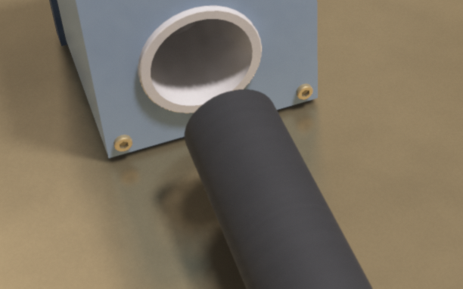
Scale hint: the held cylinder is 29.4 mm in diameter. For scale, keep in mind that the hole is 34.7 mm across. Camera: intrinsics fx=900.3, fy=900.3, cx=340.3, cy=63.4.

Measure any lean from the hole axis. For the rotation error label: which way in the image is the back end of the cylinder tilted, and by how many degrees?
Left, 2°
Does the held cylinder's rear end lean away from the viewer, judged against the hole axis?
Yes
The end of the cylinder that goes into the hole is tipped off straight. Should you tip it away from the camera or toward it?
away
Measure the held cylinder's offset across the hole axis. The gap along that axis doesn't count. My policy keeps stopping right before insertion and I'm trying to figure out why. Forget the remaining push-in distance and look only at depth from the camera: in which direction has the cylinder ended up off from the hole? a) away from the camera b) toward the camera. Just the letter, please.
a
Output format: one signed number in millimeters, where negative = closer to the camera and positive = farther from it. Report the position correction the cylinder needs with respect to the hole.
-3.6
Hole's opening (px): (202, 63)
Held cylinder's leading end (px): (228, 121)
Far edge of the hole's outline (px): (220, 97)
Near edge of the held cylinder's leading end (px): (215, 96)
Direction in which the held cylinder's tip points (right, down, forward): [-0.40, -0.63, 0.66]
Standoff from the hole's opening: 25.8 mm
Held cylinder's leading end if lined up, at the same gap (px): (228, 111)
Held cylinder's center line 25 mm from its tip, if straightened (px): (256, 174)
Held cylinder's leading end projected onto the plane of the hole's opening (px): (203, 72)
